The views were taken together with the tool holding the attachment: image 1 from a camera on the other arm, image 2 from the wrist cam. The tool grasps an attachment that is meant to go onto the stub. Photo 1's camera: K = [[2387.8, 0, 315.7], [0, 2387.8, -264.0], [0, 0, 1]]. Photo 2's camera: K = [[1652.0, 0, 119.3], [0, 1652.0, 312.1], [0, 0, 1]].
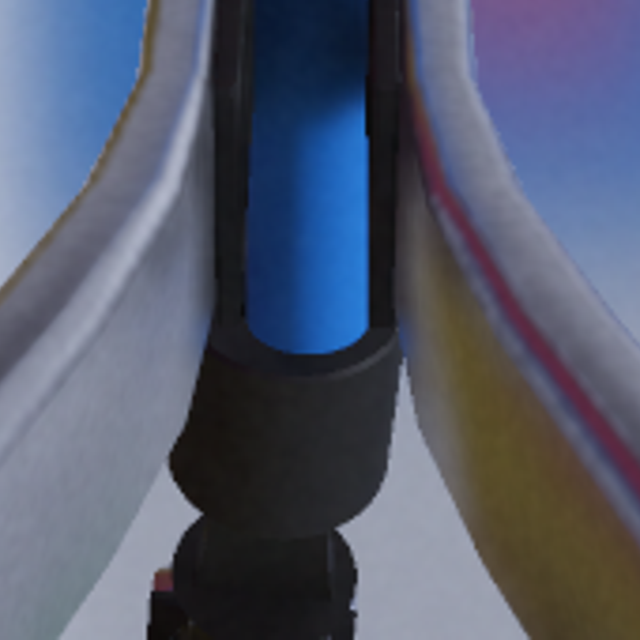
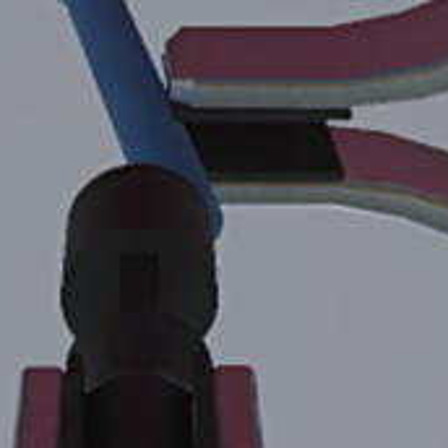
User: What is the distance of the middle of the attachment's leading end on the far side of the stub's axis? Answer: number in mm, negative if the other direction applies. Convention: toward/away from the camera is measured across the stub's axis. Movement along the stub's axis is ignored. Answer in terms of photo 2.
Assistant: -2.8

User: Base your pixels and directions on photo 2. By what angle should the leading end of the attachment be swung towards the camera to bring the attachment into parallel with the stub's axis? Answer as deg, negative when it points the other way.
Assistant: 8

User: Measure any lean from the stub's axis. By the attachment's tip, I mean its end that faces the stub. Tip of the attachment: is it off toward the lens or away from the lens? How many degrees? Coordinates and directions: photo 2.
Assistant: Away from the lens, 8°

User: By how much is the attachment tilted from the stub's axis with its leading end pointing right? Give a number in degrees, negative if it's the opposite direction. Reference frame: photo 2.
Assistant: 9

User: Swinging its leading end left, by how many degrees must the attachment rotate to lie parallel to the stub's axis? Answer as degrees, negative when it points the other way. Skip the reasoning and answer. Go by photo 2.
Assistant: 9
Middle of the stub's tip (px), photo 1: (307, 317)
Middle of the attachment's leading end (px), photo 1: (293, 289)
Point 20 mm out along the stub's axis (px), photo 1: (304, 596)
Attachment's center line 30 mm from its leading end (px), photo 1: (260, 612)
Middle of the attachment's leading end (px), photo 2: (139, 228)
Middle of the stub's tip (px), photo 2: (188, 224)
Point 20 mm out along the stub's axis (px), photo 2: (237, 340)
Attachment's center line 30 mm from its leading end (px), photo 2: (138, 398)
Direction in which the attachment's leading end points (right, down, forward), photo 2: [0.01, -0.50, 0.87]
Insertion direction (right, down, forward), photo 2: [-0.18, -0.55, 0.81]
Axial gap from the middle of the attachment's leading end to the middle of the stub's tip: 1.7 mm
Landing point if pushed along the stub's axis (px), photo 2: (136, 219)
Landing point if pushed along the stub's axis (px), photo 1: (293, 265)

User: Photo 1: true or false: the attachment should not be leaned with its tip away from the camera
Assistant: false

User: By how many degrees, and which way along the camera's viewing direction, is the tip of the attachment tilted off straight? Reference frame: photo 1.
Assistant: 11° toward the camera
